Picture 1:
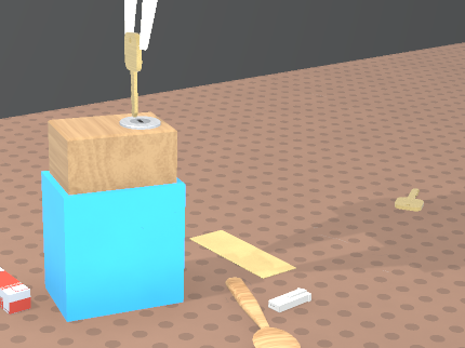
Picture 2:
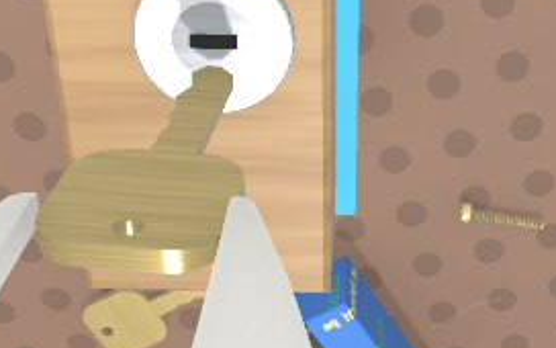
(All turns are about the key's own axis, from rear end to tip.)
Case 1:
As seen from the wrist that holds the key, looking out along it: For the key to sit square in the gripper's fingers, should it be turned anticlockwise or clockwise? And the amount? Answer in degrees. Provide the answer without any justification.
0.0 deg
